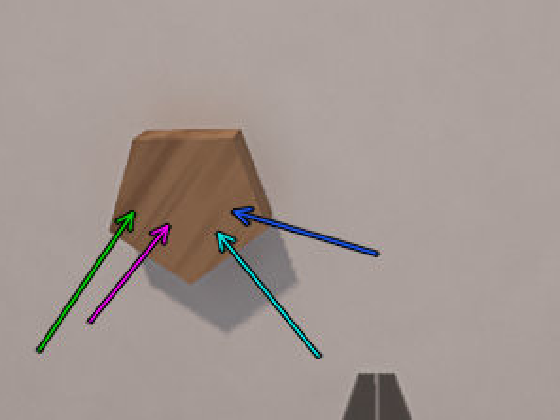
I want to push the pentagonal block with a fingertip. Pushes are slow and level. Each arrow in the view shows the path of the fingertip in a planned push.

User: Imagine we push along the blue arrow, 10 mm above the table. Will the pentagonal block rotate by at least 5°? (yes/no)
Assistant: no

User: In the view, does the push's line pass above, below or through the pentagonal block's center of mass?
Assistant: Through it

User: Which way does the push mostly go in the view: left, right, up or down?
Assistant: left

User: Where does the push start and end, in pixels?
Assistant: From (376, 253) to (234, 211)
